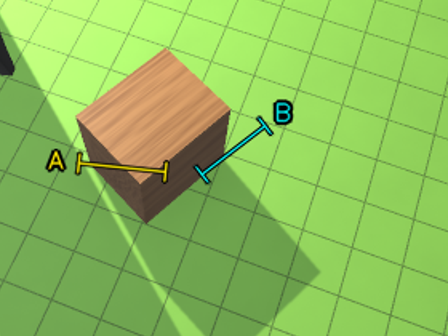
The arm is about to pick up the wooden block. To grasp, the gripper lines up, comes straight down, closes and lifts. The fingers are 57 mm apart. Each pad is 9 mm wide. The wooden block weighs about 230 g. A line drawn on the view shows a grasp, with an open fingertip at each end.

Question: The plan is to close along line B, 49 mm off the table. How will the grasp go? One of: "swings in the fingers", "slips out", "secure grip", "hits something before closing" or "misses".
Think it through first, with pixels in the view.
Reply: Open fingertips: (201, 174) and (264, 126)
Way in: clear.
Between the pads: nothing. They close 8 mm to the side of it.
Answer: misses
